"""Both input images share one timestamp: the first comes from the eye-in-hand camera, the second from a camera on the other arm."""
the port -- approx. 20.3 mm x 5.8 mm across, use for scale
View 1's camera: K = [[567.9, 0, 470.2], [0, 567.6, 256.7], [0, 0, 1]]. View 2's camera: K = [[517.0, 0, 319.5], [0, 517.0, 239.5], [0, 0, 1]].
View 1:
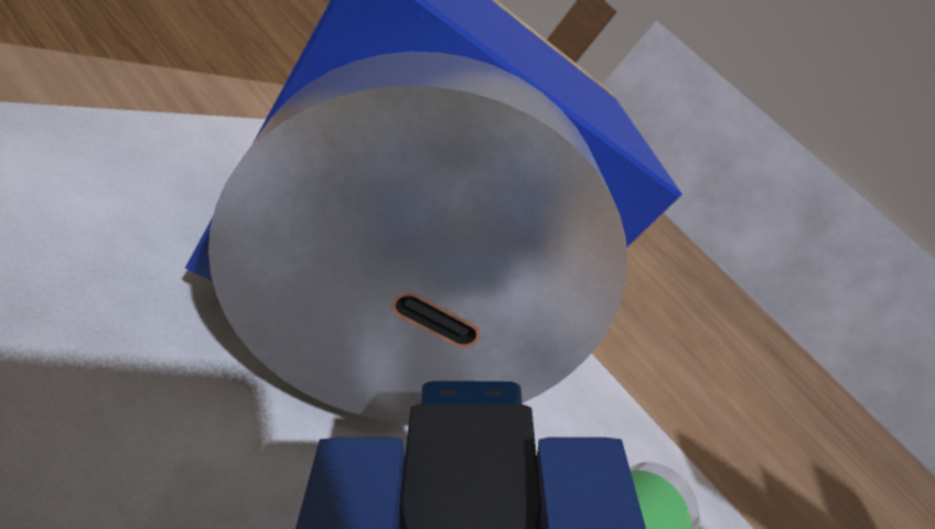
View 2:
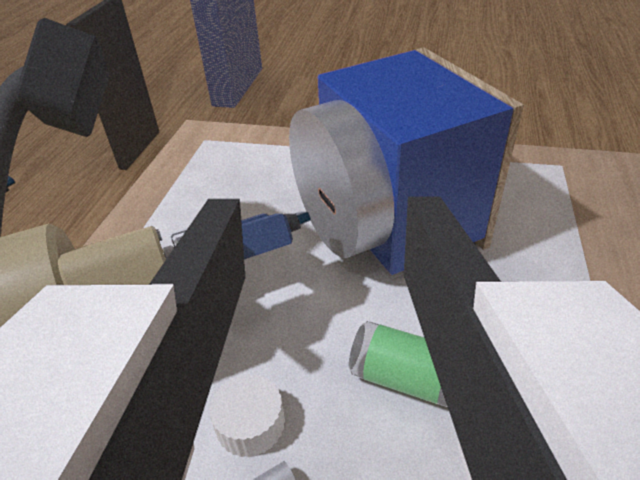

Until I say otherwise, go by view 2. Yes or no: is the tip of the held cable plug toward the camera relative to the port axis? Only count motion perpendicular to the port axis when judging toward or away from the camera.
yes
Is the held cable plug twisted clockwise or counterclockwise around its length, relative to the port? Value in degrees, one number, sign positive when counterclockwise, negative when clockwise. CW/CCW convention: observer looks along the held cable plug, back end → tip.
36
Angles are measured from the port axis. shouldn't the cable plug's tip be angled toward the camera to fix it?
no
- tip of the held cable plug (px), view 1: (471, 389)
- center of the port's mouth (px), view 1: (436, 320)
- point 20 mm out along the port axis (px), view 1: (434, 389)
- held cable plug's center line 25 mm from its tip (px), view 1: (470, 509)
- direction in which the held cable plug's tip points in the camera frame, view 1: [0.01, -0.60, 0.80]
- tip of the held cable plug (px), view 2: (305, 215)
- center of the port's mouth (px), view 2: (326, 201)
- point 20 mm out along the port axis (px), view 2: (294, 212)
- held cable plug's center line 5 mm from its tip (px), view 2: (296, 219)
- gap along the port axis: 17 mm
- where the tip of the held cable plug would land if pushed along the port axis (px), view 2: (333, 206)
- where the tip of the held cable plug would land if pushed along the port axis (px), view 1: (469, 331)
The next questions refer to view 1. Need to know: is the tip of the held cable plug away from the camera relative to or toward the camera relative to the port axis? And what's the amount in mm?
away, 3 mm
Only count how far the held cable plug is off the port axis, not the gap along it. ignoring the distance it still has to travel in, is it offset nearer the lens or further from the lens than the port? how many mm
further from the lens, 3 mm
